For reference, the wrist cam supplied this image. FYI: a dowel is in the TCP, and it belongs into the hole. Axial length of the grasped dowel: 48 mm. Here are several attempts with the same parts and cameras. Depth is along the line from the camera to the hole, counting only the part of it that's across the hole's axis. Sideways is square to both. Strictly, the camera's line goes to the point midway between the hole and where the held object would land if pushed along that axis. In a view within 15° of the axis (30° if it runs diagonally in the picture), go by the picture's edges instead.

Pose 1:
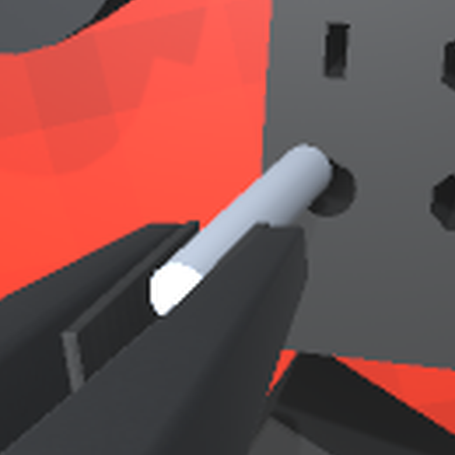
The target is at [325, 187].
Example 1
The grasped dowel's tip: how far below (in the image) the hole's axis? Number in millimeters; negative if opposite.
-3
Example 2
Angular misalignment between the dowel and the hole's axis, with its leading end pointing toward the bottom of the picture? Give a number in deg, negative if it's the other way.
0.3

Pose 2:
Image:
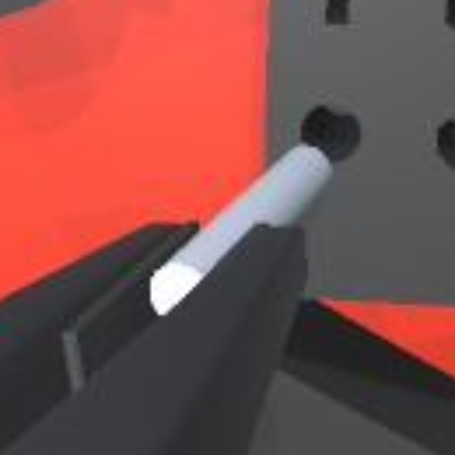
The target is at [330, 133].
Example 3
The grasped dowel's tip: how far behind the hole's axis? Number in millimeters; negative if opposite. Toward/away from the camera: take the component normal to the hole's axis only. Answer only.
5

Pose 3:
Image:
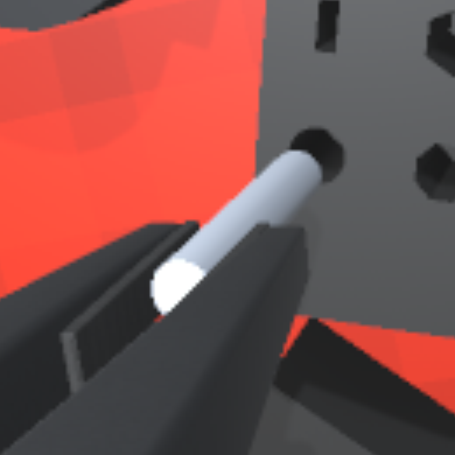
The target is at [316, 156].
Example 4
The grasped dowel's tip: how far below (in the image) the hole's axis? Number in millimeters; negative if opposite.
0
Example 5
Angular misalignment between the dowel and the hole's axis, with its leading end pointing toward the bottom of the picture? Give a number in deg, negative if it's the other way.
0.0

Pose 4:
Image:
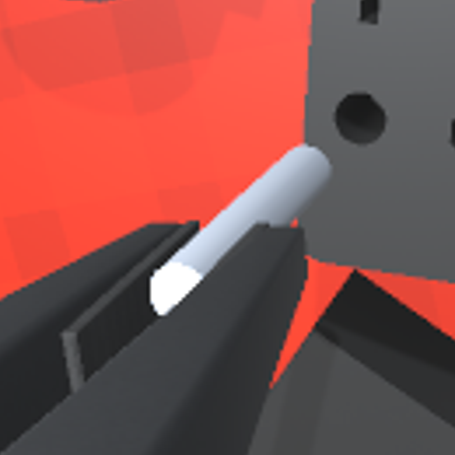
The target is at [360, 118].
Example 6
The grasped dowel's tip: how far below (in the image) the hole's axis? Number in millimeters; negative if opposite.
0
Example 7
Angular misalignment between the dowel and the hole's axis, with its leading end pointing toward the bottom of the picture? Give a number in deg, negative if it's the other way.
0.0

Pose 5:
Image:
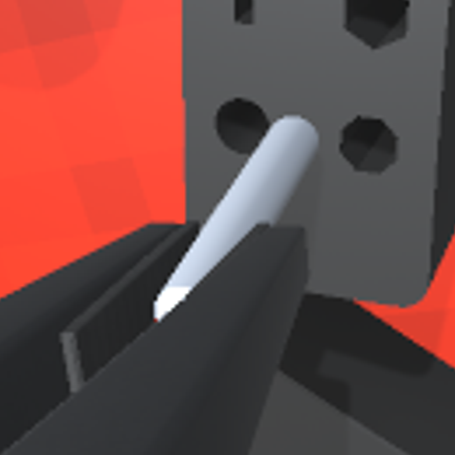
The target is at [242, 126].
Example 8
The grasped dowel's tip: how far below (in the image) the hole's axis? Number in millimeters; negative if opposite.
-1
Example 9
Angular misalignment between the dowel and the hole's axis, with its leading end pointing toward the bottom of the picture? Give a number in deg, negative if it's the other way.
-1.3

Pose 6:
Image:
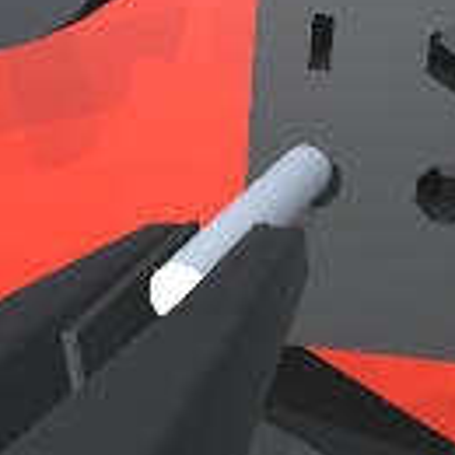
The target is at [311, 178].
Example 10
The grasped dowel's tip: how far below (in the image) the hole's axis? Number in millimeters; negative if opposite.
-2
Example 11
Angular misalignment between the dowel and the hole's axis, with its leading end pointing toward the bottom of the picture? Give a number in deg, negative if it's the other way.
-0.4

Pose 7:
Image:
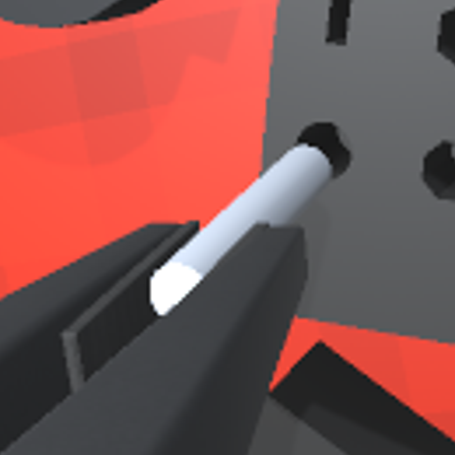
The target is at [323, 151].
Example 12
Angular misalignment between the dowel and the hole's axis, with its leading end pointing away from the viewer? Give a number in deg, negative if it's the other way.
-3.4

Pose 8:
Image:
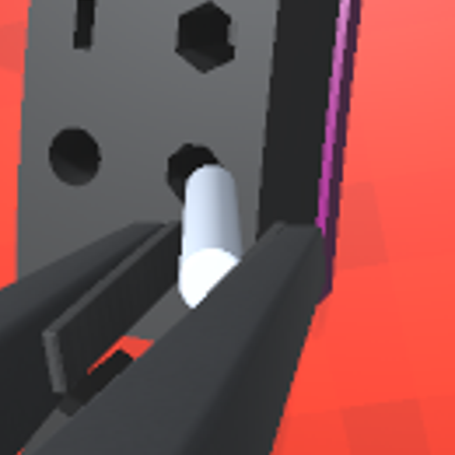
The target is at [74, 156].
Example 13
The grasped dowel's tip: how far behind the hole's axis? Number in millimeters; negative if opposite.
-19
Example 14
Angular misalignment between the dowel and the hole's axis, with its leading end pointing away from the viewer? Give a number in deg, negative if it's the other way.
17.9
